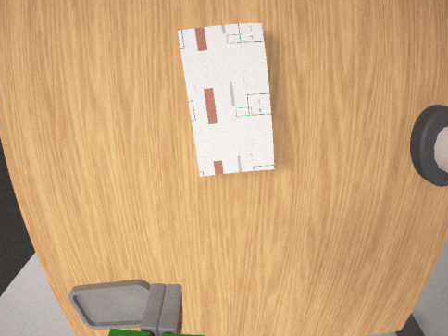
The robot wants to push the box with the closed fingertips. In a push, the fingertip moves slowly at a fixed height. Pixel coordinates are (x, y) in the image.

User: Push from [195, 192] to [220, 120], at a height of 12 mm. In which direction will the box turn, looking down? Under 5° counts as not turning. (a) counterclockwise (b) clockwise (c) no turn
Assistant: c
